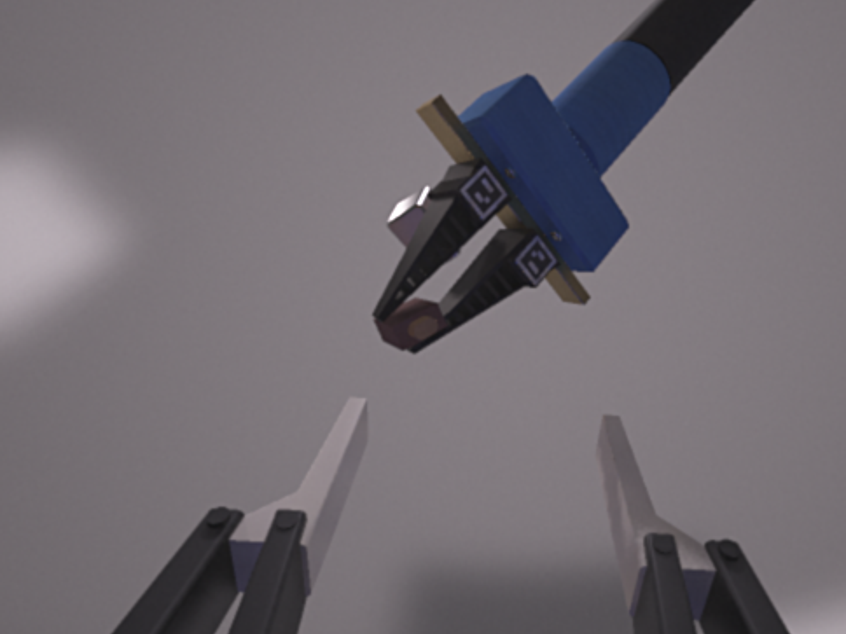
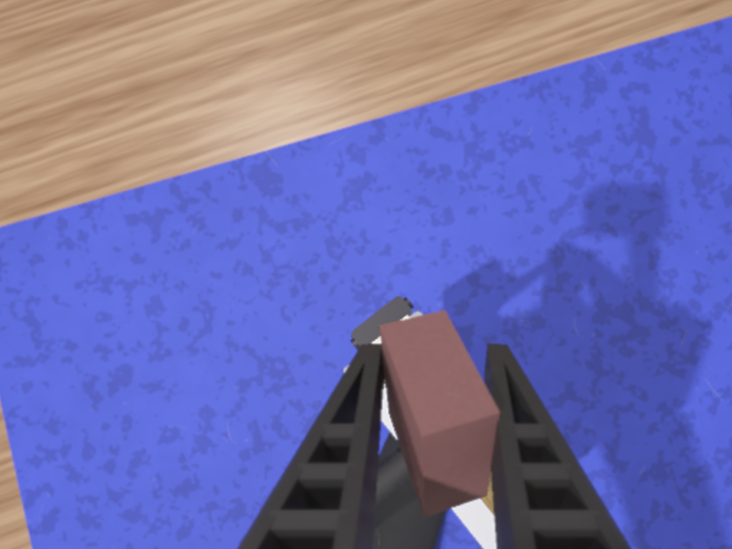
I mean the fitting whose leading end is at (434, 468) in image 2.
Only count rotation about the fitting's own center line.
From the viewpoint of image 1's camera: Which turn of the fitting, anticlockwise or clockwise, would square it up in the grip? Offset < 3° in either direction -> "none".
anticlockwise
